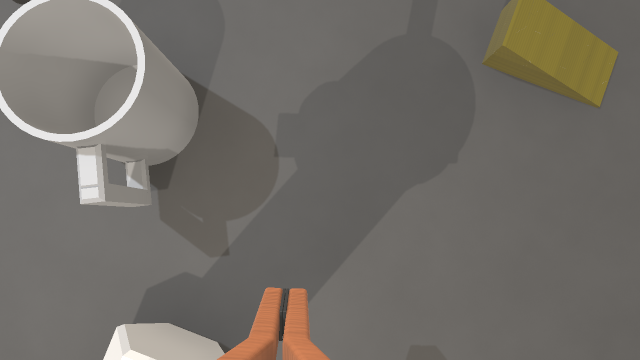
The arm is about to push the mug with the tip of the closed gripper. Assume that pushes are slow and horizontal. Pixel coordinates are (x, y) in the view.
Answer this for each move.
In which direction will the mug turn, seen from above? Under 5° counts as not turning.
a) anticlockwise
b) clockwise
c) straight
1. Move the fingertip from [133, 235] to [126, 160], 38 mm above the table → c
